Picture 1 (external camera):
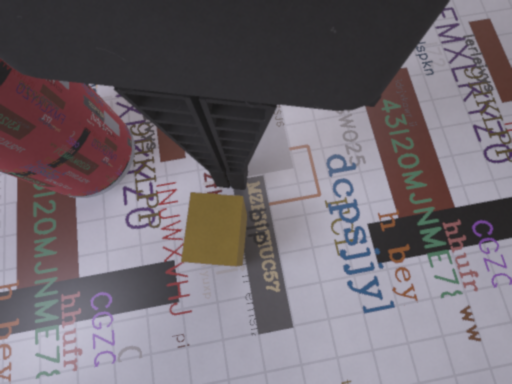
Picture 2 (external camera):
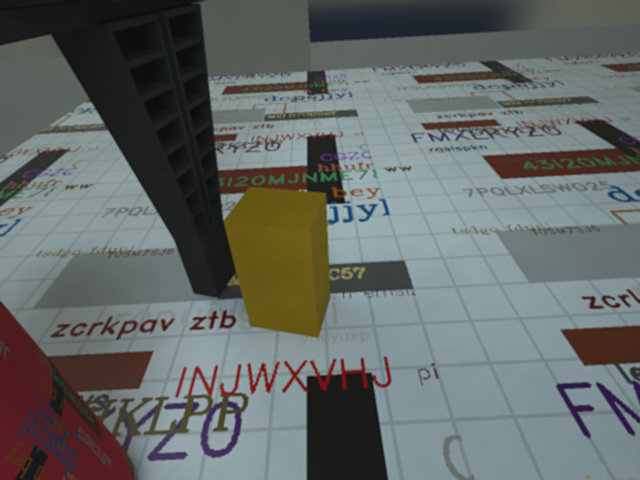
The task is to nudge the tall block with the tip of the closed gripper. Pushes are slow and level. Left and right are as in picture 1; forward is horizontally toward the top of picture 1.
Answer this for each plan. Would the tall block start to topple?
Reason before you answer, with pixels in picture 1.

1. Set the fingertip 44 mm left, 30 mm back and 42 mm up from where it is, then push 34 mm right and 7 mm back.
Center of mass: [220, 234]
Path: [134, 214] to [202, 227]
The push is 53 mm up, and the edge of the base is 13 mm past the center of mass.
Tipping takes table friction over about 0.2, and most tables have more.
Answer: Yes.
